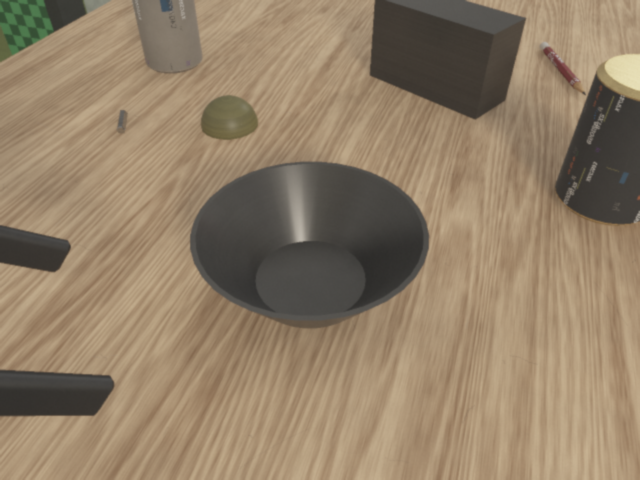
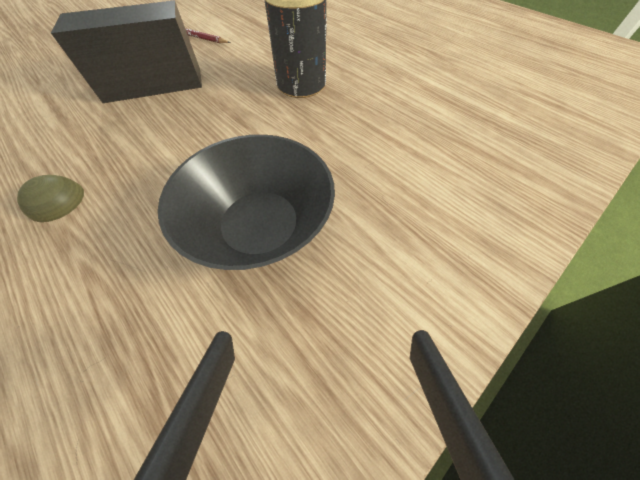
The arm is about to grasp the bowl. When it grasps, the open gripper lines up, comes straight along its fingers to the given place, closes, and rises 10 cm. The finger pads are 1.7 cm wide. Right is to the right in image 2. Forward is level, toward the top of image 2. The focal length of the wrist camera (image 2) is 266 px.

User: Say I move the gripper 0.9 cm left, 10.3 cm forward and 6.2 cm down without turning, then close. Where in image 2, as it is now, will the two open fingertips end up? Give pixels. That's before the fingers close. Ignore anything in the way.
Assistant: (266, 225) and (355, 224)

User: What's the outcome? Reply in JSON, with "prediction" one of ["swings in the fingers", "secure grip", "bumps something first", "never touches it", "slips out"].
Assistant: {"prediction": "swings in the fingers"}

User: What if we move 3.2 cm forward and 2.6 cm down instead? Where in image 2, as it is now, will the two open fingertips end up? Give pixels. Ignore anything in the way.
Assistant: (257, 293) and (386, 292)

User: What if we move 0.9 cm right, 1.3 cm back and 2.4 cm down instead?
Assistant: (263, 383) and (418, 382)

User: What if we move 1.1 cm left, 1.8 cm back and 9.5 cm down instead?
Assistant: (253, 396) and (359, 396)

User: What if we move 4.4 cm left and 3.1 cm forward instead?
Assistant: (153, 277) and (305, 276)

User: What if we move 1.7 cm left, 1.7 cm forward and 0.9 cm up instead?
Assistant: (193, 299) and (367, 298)

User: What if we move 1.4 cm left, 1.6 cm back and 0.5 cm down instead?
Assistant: (197, 390) and (378, 389)

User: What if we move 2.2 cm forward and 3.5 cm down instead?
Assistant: (258, 315) and (385, 314)
